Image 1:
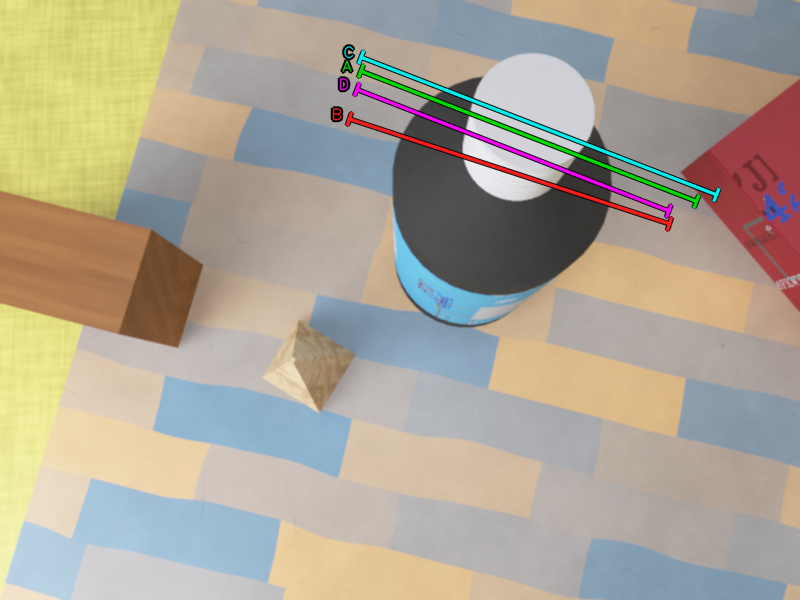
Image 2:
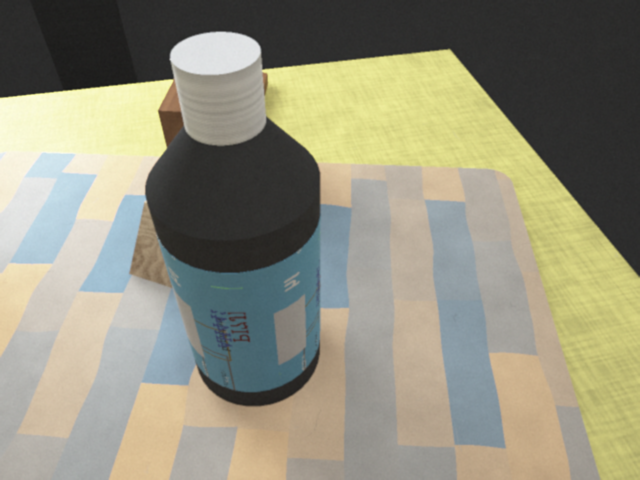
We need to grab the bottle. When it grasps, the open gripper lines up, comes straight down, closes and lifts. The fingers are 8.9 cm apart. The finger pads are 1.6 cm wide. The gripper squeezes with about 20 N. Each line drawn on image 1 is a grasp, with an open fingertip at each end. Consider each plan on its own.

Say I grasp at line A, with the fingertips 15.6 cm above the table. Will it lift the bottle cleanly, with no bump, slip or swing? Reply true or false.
true

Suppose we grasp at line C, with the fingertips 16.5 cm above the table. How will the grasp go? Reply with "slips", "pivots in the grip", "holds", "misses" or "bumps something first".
holds
